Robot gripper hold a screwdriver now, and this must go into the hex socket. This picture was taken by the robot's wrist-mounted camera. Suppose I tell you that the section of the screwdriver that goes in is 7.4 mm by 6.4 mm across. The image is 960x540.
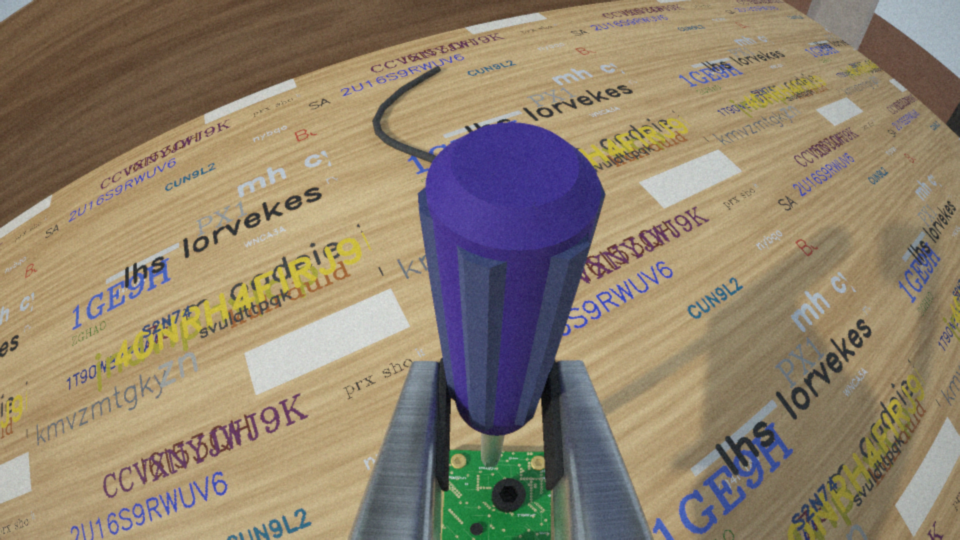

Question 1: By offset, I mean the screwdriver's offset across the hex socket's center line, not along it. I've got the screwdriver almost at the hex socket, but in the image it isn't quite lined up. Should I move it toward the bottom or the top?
bottom
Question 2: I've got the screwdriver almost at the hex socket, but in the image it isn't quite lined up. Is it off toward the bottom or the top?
top
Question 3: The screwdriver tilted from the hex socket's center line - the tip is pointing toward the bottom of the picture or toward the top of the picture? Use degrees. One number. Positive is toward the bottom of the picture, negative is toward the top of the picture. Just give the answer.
0.0
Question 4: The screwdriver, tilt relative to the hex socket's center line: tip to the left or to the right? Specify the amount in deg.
0.0 degrees
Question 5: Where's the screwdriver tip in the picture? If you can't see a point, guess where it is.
(490, 459)
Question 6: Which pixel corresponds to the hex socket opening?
(508, 494)
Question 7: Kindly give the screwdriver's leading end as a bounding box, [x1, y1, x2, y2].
[482, 452, 498, 466]
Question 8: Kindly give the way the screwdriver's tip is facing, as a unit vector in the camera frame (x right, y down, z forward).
[0.00, 0.57, 0.82]
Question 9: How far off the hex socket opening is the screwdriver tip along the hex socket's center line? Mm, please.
Can't tell exactly from nearly end-on: roughly 10 to 30 mm. A side view would settle it.
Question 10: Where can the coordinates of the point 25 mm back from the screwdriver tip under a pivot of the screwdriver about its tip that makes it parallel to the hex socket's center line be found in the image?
(491, 444)
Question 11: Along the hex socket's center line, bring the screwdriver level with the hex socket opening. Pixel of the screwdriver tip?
(489, 465)
